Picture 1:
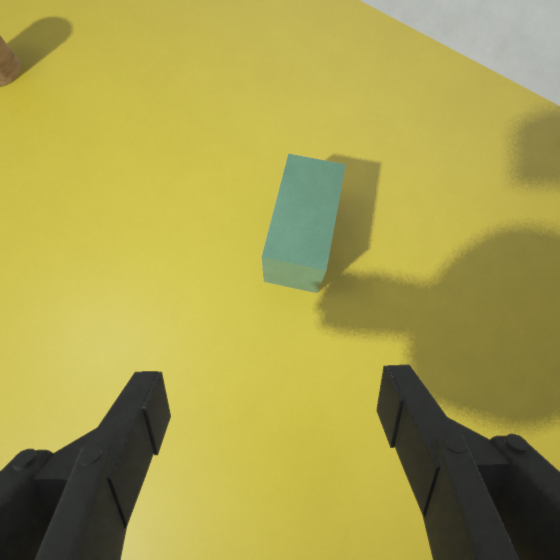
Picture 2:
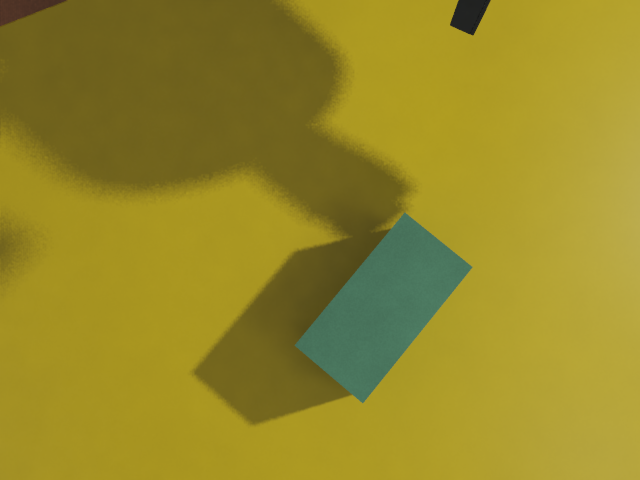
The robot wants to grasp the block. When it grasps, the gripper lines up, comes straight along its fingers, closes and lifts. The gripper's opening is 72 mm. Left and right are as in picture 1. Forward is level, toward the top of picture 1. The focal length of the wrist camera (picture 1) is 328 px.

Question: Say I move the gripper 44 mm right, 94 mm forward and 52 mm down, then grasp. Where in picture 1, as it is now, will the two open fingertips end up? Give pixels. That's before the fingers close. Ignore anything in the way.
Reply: (289, 224) and (411, 223)

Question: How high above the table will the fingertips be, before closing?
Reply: 35 mm

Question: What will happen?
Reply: A finger hits the block on the way in.

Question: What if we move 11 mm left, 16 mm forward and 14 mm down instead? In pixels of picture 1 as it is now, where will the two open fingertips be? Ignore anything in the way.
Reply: (153, 351) and (336, 347)

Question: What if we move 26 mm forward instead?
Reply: (175, 317) and (372, 313)

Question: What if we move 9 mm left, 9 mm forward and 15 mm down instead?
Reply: (157, 370) and (341, 365)
